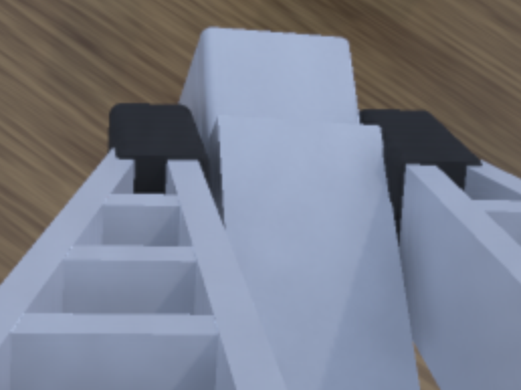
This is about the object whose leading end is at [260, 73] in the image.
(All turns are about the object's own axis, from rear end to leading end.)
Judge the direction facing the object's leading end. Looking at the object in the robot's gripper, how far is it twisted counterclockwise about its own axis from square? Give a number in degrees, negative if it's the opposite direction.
+5
